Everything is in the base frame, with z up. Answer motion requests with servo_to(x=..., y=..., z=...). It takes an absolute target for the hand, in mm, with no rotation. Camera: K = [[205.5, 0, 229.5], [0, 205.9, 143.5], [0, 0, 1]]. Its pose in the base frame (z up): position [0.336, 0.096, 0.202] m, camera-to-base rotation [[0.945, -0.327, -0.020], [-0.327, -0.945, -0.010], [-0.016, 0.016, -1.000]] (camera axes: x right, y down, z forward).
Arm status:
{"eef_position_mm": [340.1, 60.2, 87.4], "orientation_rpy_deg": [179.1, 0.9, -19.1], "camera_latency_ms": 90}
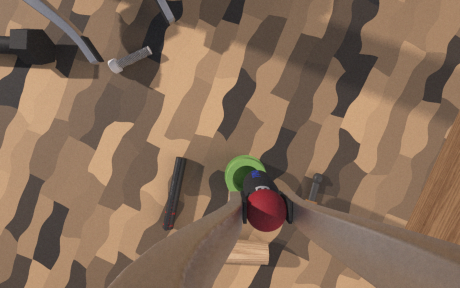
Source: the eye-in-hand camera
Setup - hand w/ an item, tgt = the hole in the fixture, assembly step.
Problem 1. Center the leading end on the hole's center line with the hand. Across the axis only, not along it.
servo_to(x=333.4, y=61.4, z=87.4)
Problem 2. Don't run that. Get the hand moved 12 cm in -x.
servo_to(x=220.1, y=60.2, z=87.4)
